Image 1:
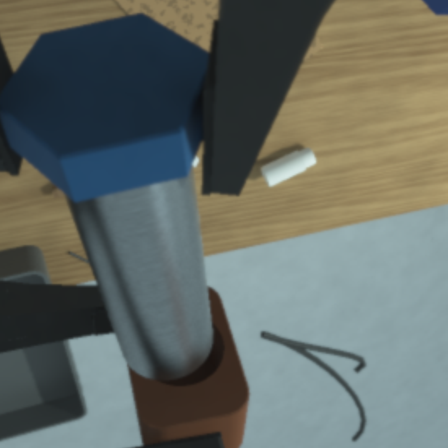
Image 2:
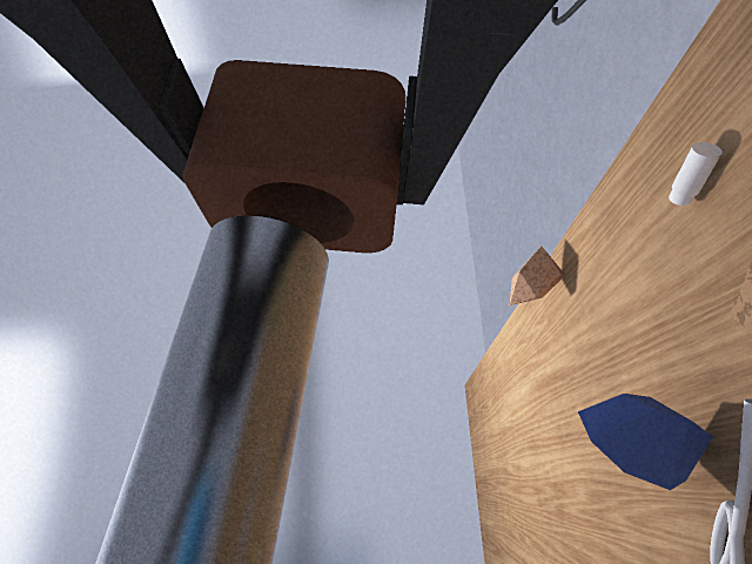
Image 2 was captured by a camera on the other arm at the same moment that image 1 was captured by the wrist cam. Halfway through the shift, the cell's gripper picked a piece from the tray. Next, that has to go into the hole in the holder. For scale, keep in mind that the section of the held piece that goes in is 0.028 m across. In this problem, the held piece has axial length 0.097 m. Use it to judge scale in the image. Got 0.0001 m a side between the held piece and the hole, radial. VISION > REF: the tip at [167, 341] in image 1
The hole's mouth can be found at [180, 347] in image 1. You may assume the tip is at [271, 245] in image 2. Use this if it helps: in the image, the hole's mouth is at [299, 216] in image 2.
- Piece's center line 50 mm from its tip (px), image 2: [212, 469]
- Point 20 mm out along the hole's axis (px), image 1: [179, 312]
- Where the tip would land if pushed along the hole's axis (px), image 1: [168, 361]
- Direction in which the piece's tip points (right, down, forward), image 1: [0.09, 0.55, 0.83]
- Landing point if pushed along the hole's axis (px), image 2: [280, 204]
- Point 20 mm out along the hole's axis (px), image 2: [285, 287]
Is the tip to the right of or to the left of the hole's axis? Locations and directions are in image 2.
Left
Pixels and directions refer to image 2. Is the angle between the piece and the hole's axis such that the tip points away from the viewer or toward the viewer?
Away
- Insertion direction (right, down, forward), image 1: [0.01, 0.59, 0.81]
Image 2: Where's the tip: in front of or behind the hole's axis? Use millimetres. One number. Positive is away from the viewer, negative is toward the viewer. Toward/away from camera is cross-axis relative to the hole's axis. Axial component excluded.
-3.7
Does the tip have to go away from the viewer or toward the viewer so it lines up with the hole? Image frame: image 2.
Away
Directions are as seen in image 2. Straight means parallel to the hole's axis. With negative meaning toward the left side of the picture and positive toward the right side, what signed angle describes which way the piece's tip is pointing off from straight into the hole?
+2°
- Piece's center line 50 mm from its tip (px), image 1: [143, 240]
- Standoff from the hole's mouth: 11.8 mm
